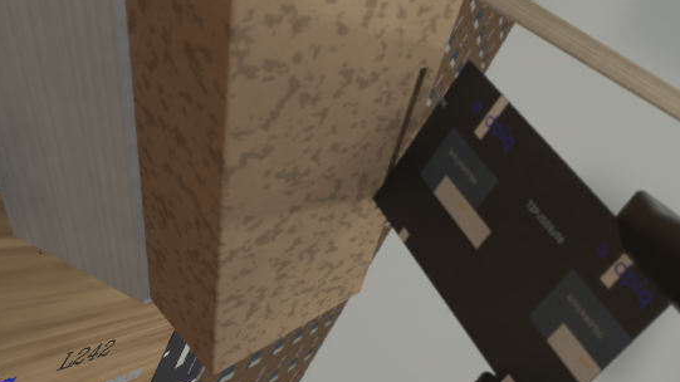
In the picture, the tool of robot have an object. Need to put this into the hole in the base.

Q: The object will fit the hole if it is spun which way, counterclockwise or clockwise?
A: counterclockwise
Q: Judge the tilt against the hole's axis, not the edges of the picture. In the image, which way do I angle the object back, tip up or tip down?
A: Tip down
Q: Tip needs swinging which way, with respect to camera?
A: Toward the camera.
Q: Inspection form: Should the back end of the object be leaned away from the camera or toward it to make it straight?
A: The back end should be leaned 9° away from the camera.
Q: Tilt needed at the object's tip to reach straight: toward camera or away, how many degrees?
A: Toward, 9°
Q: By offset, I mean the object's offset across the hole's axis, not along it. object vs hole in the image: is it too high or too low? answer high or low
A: high
